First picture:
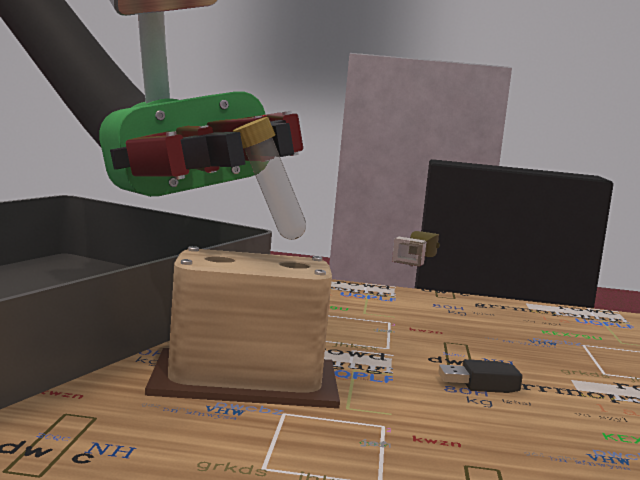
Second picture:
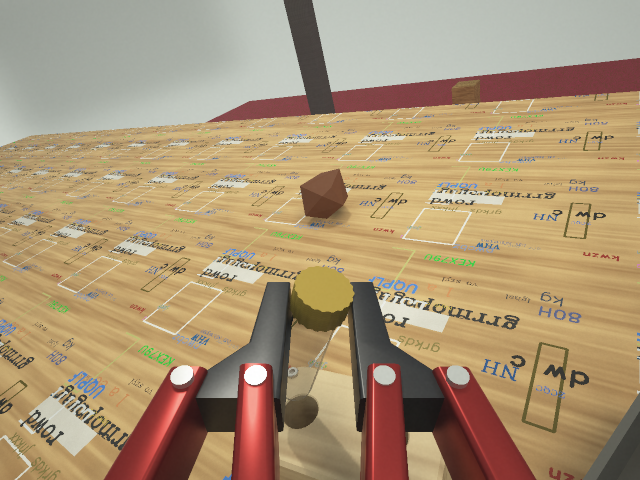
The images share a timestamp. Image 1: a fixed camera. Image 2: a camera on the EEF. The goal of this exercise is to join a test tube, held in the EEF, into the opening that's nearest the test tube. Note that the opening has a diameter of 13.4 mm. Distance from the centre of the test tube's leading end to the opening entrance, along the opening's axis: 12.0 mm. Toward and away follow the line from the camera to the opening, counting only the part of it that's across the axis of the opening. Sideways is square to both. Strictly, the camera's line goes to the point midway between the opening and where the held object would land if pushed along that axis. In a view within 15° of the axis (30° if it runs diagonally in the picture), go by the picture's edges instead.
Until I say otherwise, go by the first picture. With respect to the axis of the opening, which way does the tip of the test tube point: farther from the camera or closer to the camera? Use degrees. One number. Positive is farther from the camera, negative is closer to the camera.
3
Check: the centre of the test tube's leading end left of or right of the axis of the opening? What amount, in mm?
left, 0.1 mm
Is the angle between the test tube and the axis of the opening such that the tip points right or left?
right
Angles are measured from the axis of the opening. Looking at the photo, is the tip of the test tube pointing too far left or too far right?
It's pointing too far right.
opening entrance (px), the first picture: (294, 264)
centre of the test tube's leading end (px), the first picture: (296, 238)
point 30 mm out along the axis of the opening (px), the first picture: (300, 197)
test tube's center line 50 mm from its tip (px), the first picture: (253, 130)
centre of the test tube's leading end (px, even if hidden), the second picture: (291, 389)
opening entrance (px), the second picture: (300, 410)
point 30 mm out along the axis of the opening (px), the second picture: (276, 354)
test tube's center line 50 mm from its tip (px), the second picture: (322, 295)
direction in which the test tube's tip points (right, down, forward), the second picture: [-0.21, 0.74, 0.64]
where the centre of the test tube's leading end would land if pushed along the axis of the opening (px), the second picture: (300, 410)
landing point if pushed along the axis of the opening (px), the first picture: (294, 264)
